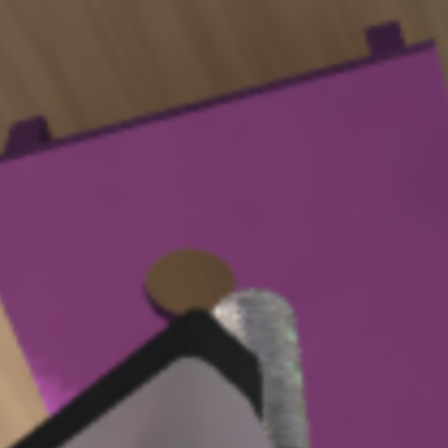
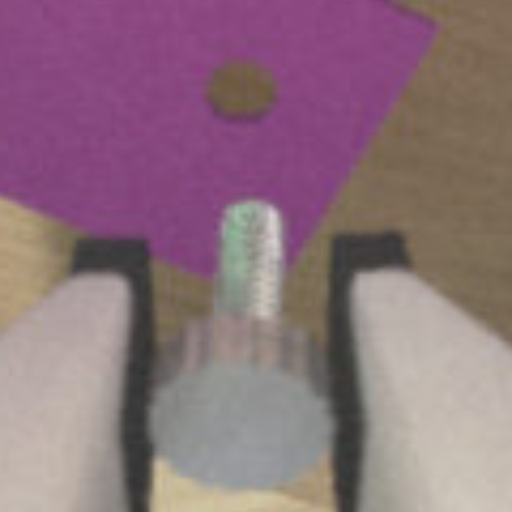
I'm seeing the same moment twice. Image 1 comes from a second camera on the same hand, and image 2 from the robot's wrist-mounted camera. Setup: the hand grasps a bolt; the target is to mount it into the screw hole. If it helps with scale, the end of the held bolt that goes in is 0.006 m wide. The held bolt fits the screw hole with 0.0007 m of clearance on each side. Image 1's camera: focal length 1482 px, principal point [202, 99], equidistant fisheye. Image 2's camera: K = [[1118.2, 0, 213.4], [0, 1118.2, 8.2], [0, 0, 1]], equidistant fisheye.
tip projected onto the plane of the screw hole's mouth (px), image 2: [251, 152]
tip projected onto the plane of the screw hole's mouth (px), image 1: [249, 228]
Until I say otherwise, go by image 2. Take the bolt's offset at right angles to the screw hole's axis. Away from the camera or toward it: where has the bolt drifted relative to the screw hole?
Away from it
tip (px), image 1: [253, 321]
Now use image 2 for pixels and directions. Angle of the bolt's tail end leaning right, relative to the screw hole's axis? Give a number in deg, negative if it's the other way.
-2
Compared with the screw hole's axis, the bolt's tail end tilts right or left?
left
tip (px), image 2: [252, 224]
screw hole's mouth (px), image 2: [242, 93]
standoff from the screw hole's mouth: 13.1 mm
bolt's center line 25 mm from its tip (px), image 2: [241, 406]
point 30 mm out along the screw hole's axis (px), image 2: [242, 274]
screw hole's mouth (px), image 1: [190, 288]
